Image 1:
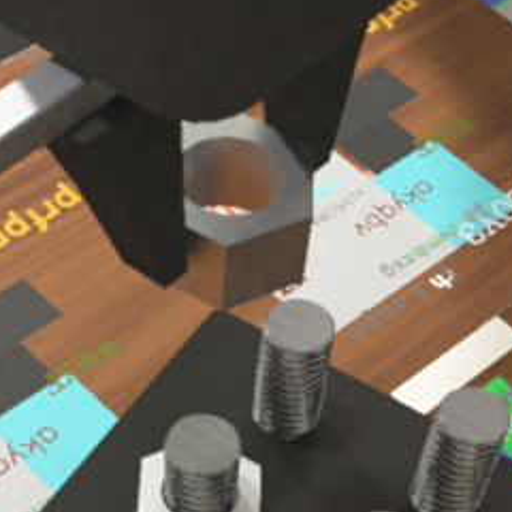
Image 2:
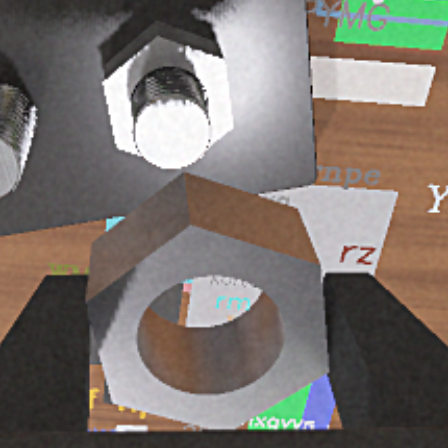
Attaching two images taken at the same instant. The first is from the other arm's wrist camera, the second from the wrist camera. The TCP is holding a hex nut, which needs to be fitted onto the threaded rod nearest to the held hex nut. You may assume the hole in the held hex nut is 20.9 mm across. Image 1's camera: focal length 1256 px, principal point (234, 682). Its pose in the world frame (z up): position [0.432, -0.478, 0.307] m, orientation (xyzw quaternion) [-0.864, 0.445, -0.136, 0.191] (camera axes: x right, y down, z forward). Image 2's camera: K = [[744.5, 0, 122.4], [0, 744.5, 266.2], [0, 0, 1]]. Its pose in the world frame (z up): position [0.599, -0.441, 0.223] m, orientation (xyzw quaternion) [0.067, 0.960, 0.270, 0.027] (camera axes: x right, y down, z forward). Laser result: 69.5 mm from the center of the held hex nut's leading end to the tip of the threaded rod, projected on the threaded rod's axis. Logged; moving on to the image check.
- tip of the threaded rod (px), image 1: (203, 442)
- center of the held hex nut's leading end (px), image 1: (224, 243)
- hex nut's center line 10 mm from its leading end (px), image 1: (227, 204)
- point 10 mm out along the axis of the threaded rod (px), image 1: (205, 417)
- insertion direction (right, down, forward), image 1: [-0.06, 0.45, 0.89]
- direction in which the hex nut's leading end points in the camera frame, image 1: [-0.06, 0.45, 0.89]
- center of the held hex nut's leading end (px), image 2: (201, 274)
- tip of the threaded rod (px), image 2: (172, 134)
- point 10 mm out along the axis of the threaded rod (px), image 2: (174, 150)
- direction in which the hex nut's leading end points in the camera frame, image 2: [0.02, -0.52, 0.85]
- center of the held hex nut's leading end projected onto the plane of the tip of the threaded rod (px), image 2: (180, 121)
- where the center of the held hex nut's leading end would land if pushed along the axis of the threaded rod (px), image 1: (208, 454)

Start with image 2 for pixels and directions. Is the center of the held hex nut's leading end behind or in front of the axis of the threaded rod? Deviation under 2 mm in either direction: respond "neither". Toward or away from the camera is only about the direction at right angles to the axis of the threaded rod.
in front

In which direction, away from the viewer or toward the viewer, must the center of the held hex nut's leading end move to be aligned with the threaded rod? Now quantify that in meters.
away, 0.0030 m

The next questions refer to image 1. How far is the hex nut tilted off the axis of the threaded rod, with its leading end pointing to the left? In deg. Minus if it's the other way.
0
